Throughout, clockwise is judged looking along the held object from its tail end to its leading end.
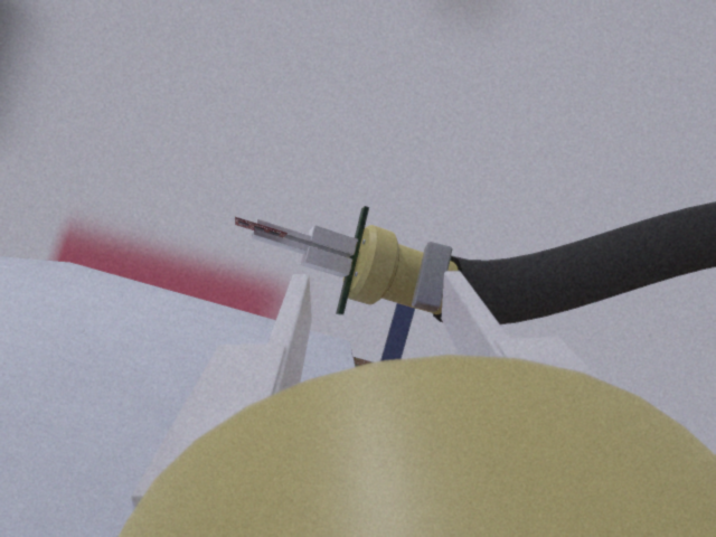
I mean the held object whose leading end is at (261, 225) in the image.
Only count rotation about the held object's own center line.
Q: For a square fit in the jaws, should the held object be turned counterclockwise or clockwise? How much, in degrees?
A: 0 deg
